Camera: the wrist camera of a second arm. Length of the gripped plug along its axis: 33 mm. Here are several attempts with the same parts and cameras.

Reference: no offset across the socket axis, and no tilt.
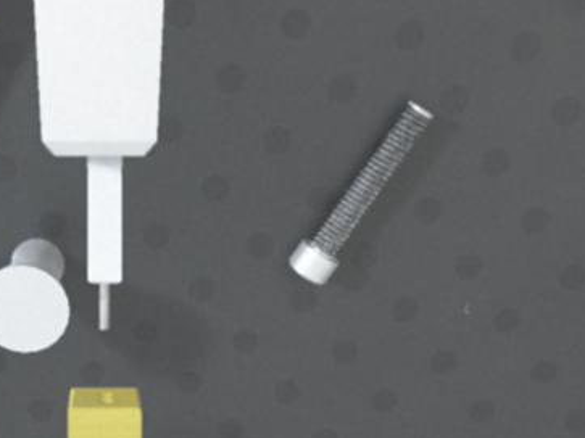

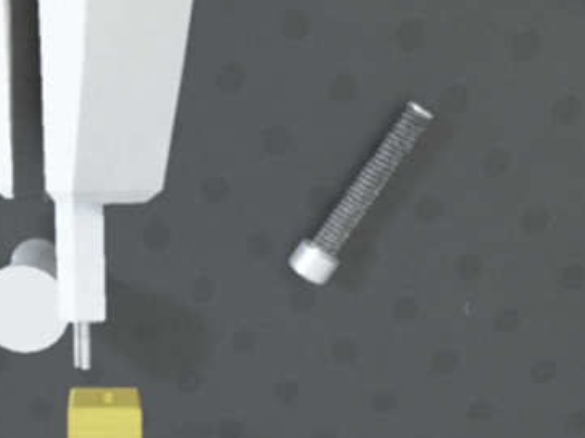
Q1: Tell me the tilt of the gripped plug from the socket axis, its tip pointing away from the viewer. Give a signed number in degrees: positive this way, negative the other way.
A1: -5
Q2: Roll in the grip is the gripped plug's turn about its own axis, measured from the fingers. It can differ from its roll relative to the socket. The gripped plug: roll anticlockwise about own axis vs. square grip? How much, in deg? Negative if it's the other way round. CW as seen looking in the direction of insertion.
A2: -14
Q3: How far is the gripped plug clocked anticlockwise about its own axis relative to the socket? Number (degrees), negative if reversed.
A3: 19
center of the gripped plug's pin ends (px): (82, 367)

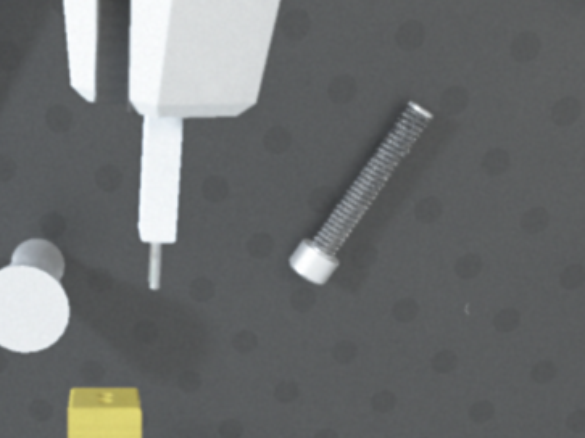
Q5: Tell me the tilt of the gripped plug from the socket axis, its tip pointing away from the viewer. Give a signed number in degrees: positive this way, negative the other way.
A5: 8
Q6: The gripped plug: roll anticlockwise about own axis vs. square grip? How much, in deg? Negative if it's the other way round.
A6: -27
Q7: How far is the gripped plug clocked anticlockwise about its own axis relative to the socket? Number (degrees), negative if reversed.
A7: 1
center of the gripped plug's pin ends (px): (153, 284)

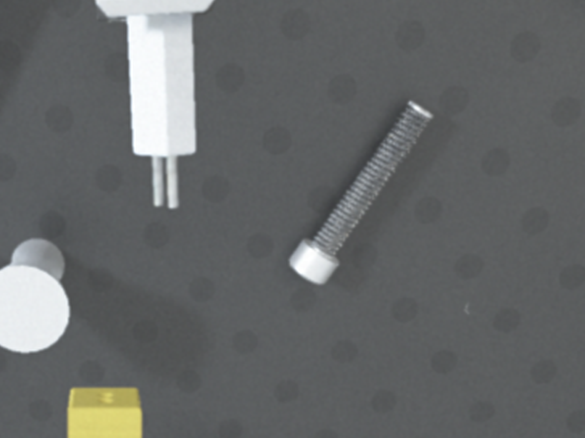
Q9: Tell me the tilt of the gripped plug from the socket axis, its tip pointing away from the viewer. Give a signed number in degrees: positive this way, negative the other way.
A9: 3
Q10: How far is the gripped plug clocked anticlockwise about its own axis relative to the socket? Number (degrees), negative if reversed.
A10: 31
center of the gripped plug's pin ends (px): (166, 205)

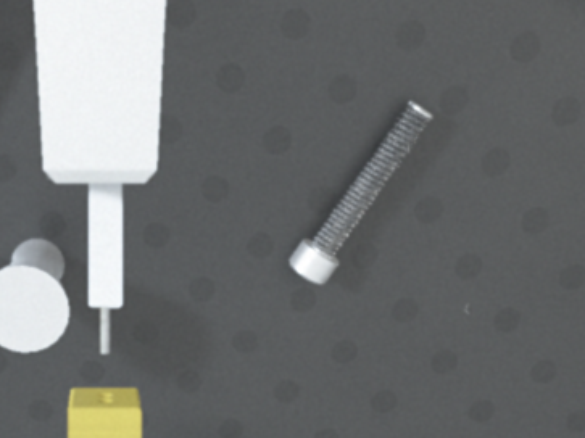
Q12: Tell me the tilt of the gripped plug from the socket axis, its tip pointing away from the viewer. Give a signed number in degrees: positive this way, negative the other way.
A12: 0
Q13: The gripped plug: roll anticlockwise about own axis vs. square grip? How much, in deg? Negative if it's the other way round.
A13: 0
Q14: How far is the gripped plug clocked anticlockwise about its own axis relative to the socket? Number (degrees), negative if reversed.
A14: 0
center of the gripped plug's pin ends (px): (105, 350)

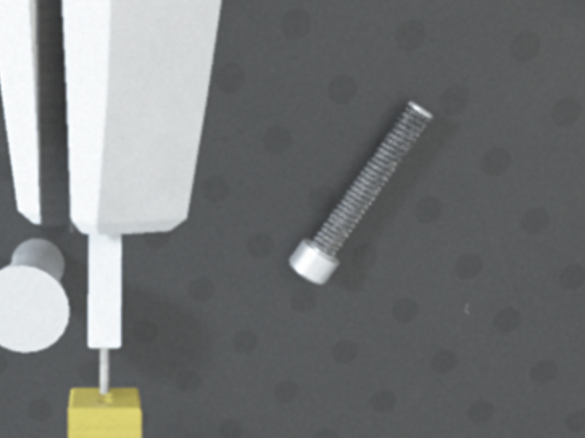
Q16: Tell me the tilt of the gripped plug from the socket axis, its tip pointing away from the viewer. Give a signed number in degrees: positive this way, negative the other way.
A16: -5
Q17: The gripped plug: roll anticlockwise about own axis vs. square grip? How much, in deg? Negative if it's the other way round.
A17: -32
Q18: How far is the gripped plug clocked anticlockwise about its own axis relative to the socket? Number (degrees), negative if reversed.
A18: -1
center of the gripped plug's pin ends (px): (104, 391)

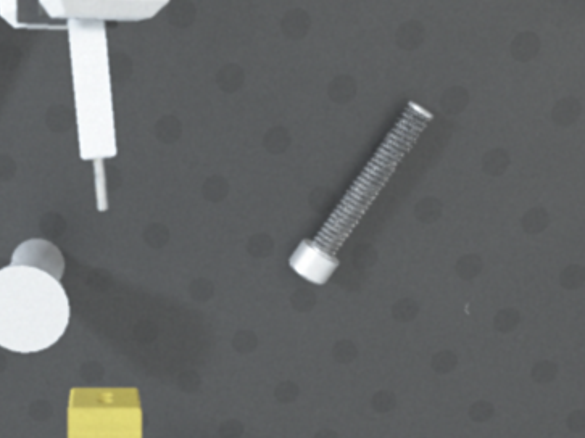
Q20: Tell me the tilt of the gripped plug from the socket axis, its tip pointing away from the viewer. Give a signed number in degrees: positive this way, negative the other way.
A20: 0
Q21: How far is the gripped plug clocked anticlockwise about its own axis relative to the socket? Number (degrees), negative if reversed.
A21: 1
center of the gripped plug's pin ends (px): (103, 208)
